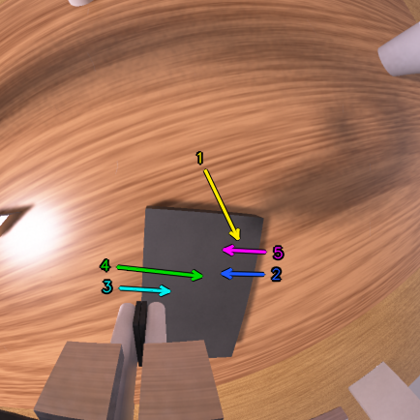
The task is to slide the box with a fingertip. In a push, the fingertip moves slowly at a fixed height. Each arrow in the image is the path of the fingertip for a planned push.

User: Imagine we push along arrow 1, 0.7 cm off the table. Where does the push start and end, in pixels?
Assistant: From (205, 170) to (237, 238)

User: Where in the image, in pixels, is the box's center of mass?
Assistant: (195, 292)

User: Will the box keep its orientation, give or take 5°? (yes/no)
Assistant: no
